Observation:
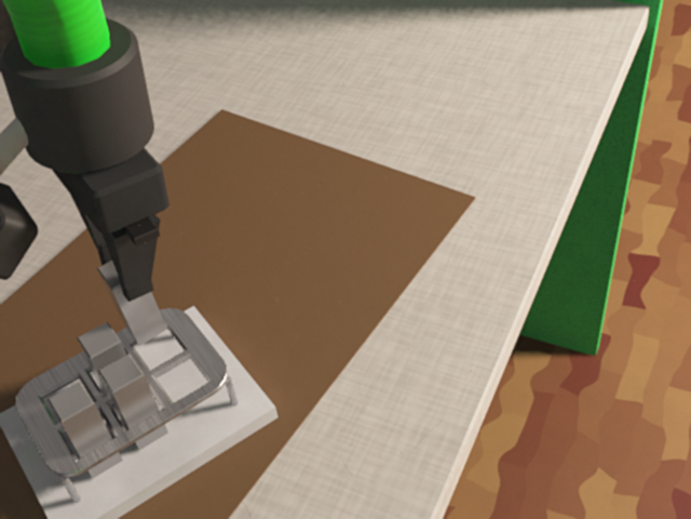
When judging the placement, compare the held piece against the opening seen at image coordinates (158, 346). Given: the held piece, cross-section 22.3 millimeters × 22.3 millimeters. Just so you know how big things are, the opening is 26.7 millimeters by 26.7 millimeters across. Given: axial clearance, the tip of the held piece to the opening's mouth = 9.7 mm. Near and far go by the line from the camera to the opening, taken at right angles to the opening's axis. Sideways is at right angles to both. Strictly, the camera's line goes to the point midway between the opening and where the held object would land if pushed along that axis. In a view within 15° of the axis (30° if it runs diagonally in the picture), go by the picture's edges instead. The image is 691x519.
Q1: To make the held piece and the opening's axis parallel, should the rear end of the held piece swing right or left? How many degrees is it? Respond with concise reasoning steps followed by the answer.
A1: Bottom at (146, 327)
30 mm back along its center line: (135, 303)
If it were straight, that would be at (135, 299)
The difference has a component of 1.6 px left
At about 1.52 px/mm, that's 1.6 / 1.52 = 1.1 mm
Its rear end leans asin(1.1 / 30) = 2° that way, so its bottom points right
So: Right, 2°
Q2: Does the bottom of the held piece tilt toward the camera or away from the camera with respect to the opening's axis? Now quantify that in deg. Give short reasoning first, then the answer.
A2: If it were straight, the held piece would be seen about 43° from end-on
It's seen about 37° from end-on
Its rear end leans 43 - 37 = 6° toward the camera, so its bottom points away from the camera
So: Away, 6°
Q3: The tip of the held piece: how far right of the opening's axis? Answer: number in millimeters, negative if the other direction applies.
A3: -2.9
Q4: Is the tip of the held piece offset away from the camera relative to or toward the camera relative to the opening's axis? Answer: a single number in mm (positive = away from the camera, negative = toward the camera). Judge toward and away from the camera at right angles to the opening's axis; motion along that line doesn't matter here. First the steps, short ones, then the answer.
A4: Bottom at (146, 327), opening at (158, 346)
Gap along the axis ≈ 9.7 mm
Pushed straight in, it lands at (149, 336)
Its miss has a component of 12.6 px away from the camera
Scale that way ≈ 1.05 px/mm
Offset = 12.6 / 1.05 = 12.0 mm
So: 12.0
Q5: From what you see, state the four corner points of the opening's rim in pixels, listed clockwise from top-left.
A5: (132, 344), (166, 325), (183, 348), (149, 368)
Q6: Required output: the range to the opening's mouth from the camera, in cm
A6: 64.1 cm
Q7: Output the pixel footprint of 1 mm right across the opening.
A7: 1.5
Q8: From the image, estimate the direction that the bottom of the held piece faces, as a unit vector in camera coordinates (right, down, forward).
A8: [0.08, 0.61, 0.79]
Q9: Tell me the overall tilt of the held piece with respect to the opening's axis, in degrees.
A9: 6°
